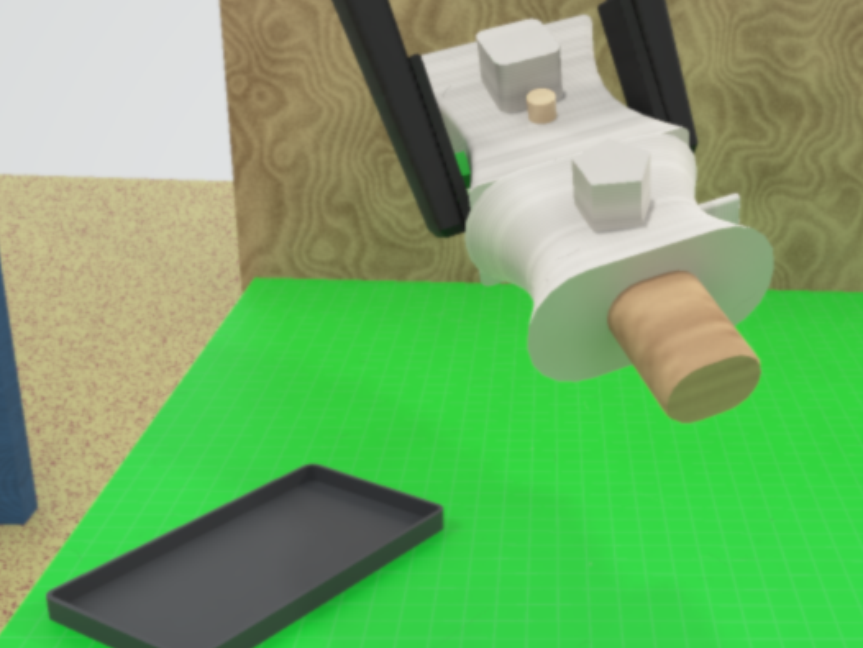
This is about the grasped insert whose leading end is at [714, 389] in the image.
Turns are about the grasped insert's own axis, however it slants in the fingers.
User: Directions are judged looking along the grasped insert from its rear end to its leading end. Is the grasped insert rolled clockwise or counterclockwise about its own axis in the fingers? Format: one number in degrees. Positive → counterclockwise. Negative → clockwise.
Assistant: 3

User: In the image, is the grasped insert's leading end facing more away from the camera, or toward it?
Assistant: toward

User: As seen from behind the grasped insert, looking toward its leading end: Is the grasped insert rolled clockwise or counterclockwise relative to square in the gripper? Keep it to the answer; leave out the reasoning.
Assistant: counterclockwise
